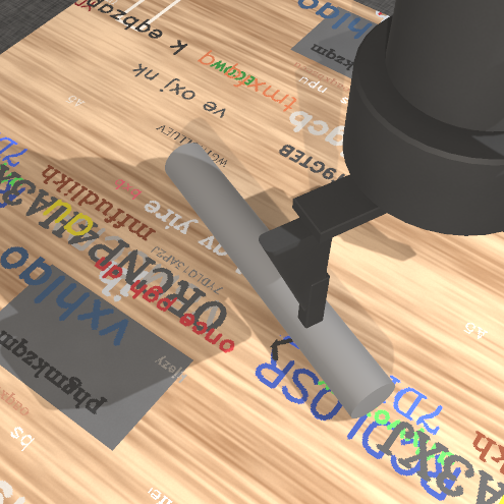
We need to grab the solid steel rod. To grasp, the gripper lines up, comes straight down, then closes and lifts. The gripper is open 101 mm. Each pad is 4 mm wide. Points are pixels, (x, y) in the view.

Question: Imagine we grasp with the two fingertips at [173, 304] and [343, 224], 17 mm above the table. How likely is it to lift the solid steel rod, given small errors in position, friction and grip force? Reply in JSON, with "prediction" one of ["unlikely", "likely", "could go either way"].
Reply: {"prediction": "could go either way"}
